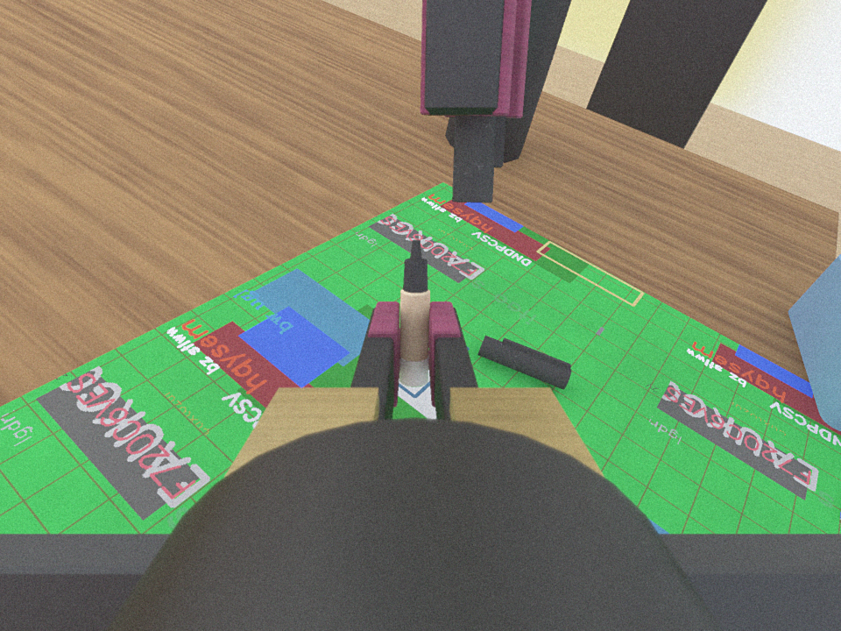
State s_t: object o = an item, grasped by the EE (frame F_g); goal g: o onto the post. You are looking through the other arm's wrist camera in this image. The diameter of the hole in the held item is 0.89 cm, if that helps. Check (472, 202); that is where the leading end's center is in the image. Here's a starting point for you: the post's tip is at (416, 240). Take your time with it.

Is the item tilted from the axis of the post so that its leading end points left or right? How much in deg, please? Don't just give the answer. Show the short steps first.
Leading end at (472, 202)
20 mm back along its center line: (475, 126)
If it were straight, that would be at (476, 125)
The difference has a component of 0.5 px left
At about 3.76 px/mm, that's 0.5 / 3.76 = 0.1 mm
Its rear end leans asin(0.1 / 20) = 0° that way
Answer: 0 degrees

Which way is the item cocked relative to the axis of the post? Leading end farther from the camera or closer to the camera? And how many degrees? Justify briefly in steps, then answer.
If it were straight, the item would be seen about 83° from end-on
It's seen about 89° from end-on
Its rear end leans 89 - 83 = 6° farther from the camera, so its leading end points closer to the camera
Answer: 6 degrees closer

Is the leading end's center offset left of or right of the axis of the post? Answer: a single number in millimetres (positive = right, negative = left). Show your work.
Leading end at (472, 202), post at (416, 240)
Gap along the axis ≈ 12.0 mm
Pushed straight on, it lands at (469, 244)
Its miss has a component of 53.7 px right
Scale that way ≈ 3.45 px/mm
Offset = 53.7 / 3.45 = 15.6 mm
Answer: 15.6

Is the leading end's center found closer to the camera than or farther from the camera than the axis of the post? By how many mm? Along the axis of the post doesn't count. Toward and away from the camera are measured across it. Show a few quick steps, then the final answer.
Leading end at (472, 202), post at (416, 240)
Gap along the axis ≈ 12.0 mm
Pushed straight on, it lands at (469, 244)
Its miss has a component of 3.1 px closer to the camera
Scale that way ≈ 0.69 px/mm
Offset = 3.1 / 0.69 = 4.5 mm
Answer: 4.5 mm closer

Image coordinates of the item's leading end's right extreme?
(492, 202)

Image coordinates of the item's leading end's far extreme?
(471, 201)

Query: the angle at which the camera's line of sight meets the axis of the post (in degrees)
79

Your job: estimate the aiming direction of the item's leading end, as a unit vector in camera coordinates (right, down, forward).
[-0.02, 0.97, 0.24]
